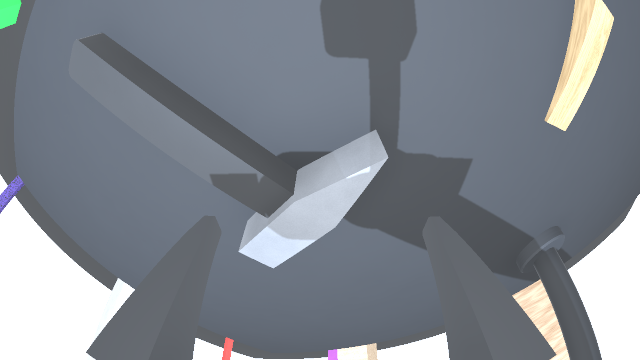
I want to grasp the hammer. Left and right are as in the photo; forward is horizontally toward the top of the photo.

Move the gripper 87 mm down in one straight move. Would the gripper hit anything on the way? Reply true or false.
true

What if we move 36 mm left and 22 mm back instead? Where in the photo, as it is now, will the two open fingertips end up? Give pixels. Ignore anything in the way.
[176, 244] and [345, 254]

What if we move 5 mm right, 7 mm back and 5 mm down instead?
[234, 225] and [427, 224]
